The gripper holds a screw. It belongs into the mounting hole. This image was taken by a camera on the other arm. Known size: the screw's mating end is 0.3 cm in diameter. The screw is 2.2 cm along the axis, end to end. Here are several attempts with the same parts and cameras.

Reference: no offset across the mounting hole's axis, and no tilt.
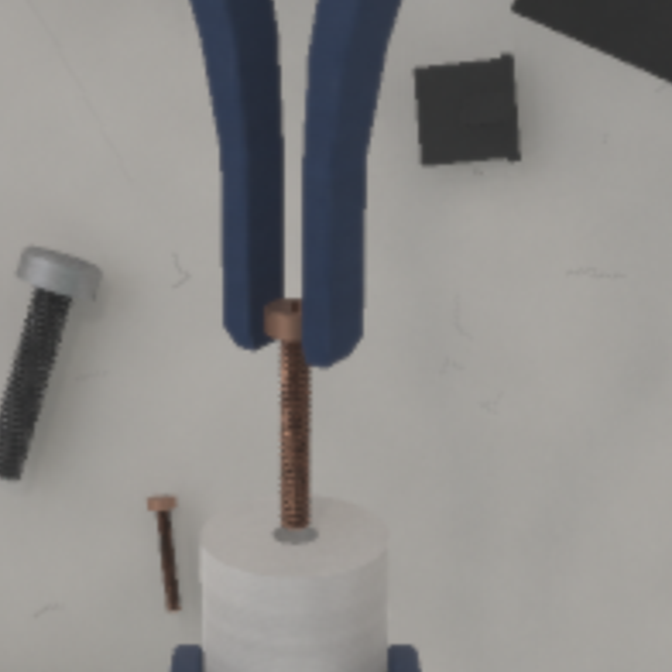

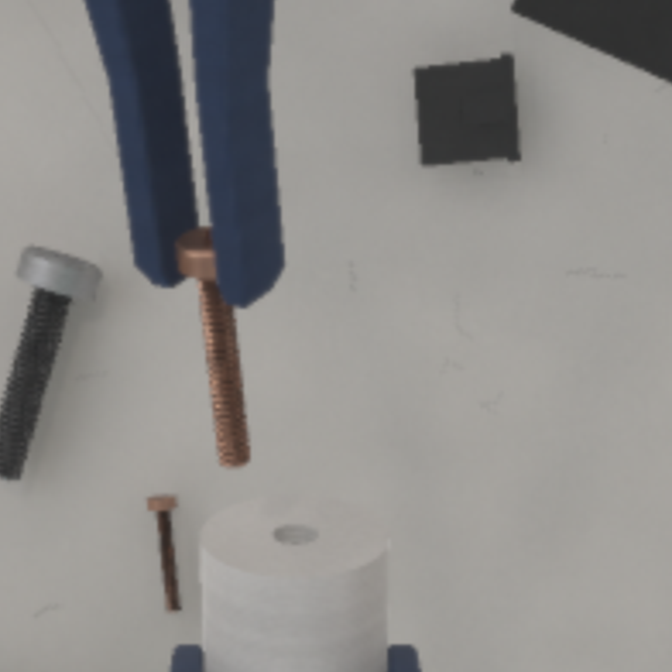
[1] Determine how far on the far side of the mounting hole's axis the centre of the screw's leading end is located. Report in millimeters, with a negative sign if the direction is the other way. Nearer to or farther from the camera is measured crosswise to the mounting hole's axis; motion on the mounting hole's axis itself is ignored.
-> -6.8
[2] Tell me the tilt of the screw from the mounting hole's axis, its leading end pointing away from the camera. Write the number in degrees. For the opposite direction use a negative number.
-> +9
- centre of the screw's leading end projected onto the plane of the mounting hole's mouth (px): [236, 567]
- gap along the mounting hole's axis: 10.8 mm

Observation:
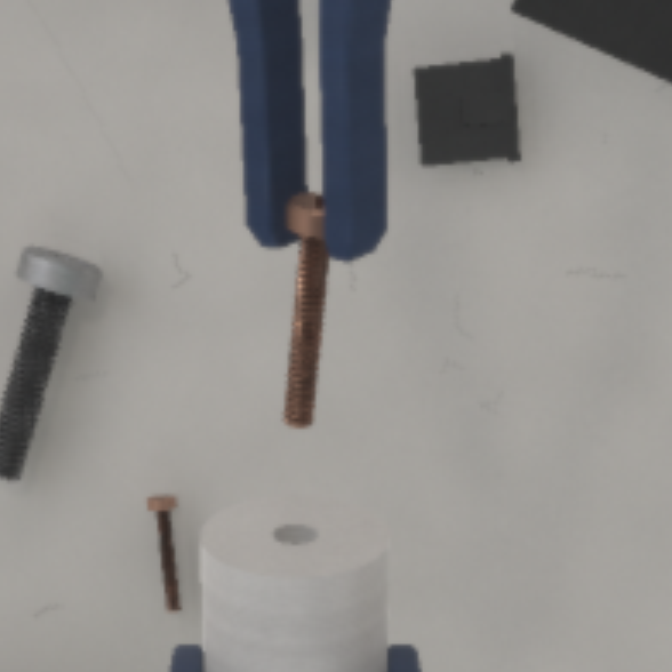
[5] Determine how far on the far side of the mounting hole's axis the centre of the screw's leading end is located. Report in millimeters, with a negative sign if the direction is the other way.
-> +2.9
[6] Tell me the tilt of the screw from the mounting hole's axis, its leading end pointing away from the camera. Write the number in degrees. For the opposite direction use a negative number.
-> +4
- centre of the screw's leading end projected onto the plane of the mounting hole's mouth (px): [297, 521]
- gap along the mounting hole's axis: 10.4 mm

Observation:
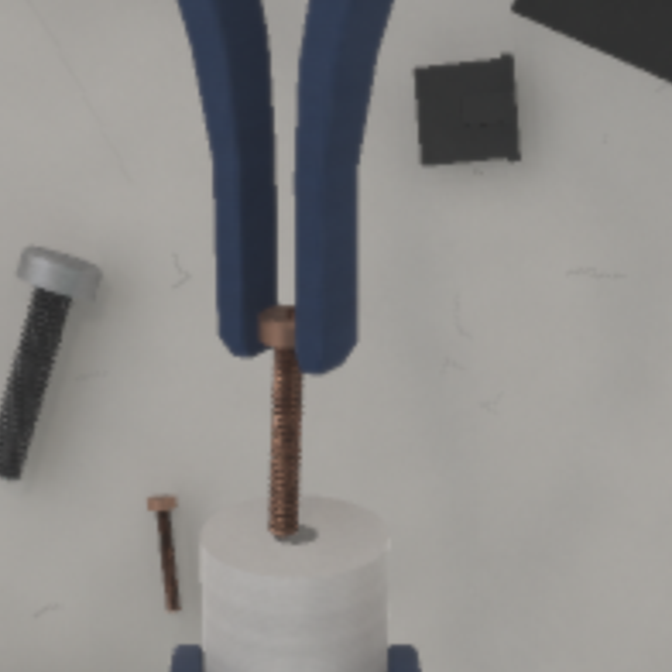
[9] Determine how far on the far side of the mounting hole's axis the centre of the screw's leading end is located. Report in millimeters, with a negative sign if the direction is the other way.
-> +0.5
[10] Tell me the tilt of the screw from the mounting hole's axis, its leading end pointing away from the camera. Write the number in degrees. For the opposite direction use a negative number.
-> 0
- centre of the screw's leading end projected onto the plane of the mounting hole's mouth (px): [283, 532]
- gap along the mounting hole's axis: 0.2 mm

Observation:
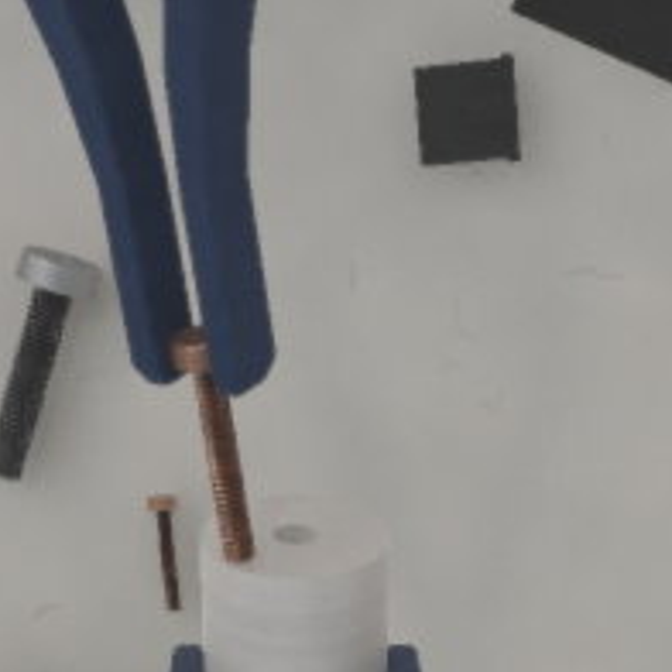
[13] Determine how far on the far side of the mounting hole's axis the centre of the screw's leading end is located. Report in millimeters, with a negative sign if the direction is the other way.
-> -8.1
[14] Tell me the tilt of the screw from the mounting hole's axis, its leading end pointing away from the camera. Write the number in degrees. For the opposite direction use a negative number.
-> +1
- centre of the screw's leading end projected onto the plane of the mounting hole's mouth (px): [240, 573]
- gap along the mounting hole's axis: 1.7 mm
